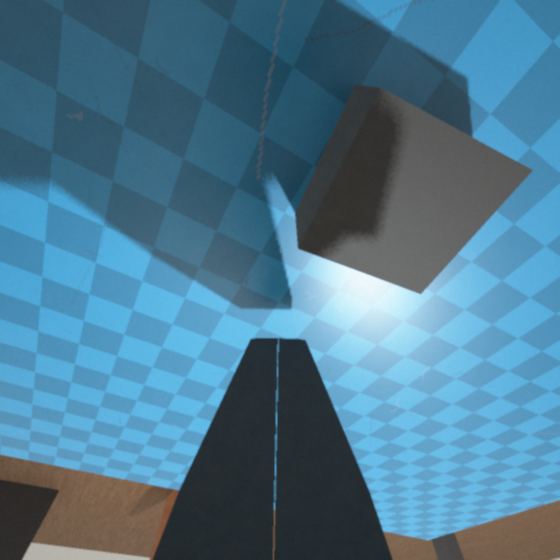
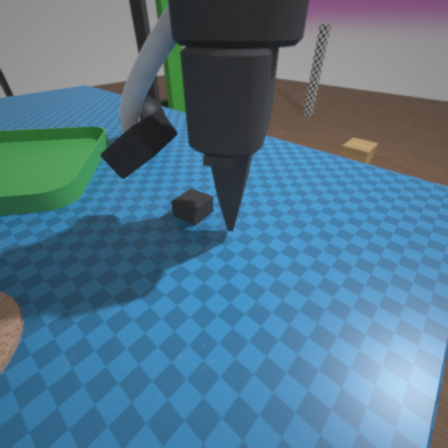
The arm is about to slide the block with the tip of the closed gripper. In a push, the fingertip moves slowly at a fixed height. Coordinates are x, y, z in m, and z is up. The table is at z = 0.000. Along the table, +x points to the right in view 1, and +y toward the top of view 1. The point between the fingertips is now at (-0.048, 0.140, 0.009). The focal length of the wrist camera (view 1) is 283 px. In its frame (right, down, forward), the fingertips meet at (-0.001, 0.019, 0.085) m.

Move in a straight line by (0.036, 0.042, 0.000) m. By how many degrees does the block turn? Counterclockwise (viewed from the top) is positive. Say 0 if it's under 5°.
36

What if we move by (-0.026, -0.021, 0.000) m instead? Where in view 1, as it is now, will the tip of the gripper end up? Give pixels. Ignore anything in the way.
(203, 383)

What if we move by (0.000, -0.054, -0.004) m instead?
(278, 421)

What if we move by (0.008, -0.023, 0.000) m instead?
(300, 387)

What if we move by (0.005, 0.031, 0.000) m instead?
(297, 253)

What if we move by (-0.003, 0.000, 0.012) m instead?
(267, 375)
